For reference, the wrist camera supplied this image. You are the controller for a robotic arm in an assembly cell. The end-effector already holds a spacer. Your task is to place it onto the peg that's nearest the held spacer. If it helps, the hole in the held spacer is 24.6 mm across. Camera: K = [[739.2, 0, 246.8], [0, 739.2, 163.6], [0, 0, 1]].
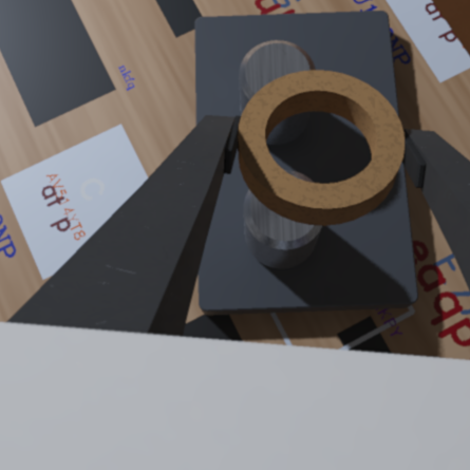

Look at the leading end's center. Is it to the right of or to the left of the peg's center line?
Right
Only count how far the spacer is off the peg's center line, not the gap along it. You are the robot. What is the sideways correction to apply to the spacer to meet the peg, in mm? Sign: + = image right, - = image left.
-5.7 mm
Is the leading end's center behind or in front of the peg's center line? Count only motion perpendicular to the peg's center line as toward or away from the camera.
Behind
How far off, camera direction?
1.9 mm too far from the camera.
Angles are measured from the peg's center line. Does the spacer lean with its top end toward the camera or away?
away
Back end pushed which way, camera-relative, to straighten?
Toward the camera.
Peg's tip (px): (284, 207)
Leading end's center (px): (317, 154)
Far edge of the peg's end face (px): (291, 175)
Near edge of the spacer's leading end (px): (304, 224)
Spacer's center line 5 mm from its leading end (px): (319, 142)
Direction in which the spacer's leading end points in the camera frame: [-0.01, 0.53, 0.85]
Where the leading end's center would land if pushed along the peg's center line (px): (305, 204)
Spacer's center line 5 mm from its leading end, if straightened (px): (319, 147)
